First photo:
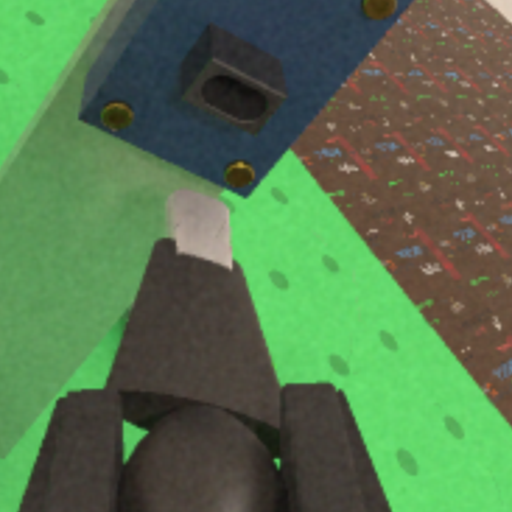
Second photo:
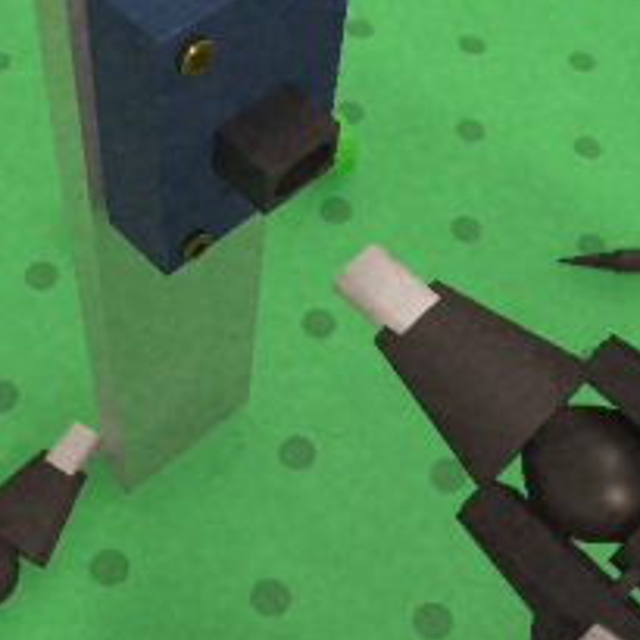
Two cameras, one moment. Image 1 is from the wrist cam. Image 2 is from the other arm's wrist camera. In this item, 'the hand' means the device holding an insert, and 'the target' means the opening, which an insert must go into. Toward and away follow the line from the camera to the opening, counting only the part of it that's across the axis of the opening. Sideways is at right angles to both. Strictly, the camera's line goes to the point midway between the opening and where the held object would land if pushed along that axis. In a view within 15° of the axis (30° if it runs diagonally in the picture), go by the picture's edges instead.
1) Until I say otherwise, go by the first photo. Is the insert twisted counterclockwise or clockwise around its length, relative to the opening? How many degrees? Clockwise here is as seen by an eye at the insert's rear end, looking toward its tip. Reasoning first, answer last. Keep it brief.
Across its tip, its midline runs from [170, 196] to [225, 215]
Matched to the opening, that would run from [171, 193] to [223, 217]
So it's rolled about 6° counterclockwise
Answer: 6° counterclockwise
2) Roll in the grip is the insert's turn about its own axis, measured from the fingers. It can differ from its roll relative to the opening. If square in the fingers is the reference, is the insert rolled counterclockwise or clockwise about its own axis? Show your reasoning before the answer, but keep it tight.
Across its tip, its midline runs from [170, 196] to [225, 215]
Square in the fingers, that would run from [167, 206] to [228, 205]
So it's rolled about 26° clockwise
Answer: clockwise
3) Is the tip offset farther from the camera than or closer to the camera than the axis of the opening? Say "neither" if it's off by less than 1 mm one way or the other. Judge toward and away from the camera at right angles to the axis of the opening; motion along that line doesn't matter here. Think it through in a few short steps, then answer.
The first photo: tip at [197, 206], opening at [234, 99]
The second photo: tip at [354, 265], opening at [304, 171]
Let g be the gap along the axis, d the offset away from the first photo's camera, and s the offset to the right in the first photo
s ≈ -7.0 mm
In the first photo it looks 16.6 mm out along the axis: 0.57 g + 0.82 d + 0.04 s = 16.6
In the second photo it looks 15.6 mm out along the axis: 0.92 g + 0.4 d - 0.02 s = 15.6
Solving: g = 11.3 mm, d = 12.8 mm
Answer: farther
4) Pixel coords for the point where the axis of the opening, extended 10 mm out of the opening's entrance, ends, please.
[238, 135]
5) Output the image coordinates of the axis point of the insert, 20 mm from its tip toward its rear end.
[200, 303]
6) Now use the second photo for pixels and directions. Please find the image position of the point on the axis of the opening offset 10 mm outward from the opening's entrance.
[352, 211]
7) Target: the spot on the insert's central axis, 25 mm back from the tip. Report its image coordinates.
[473, 368]
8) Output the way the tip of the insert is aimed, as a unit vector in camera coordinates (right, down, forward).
[-0.63, -0.56, 0.54]
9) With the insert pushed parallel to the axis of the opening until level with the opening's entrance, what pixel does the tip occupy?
[304, 222]
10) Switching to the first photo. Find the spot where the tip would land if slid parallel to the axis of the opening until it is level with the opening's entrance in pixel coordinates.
[196, 162]
